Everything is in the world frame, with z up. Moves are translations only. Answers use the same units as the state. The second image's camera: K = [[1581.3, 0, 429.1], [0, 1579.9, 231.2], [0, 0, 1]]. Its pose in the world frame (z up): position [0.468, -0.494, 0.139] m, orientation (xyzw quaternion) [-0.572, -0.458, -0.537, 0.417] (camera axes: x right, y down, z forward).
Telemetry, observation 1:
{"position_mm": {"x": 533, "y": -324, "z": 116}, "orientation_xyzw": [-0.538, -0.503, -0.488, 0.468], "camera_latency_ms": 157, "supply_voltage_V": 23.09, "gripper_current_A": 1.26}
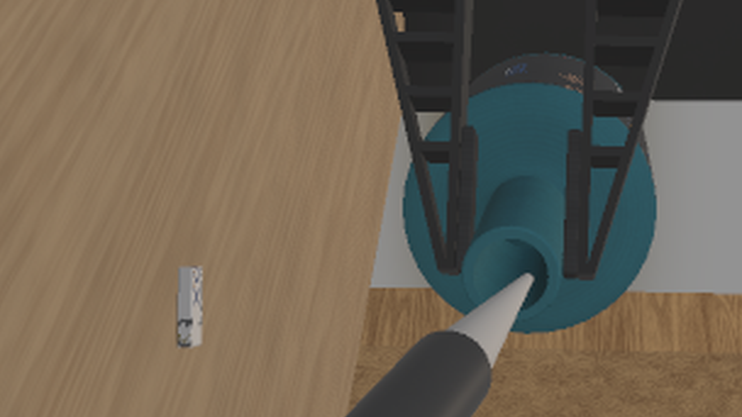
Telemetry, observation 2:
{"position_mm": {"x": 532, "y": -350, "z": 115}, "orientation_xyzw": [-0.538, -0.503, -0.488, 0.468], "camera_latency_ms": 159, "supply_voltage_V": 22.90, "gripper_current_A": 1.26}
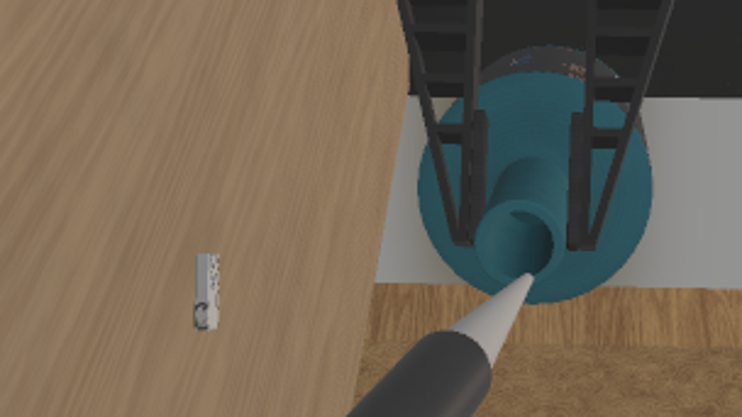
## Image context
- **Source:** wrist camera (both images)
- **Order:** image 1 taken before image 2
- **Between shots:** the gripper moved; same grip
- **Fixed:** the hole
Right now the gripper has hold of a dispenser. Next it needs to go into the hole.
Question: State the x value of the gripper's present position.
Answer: 532 mm
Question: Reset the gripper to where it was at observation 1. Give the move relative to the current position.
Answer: {"x": 1, "y": 26, "z": 1}
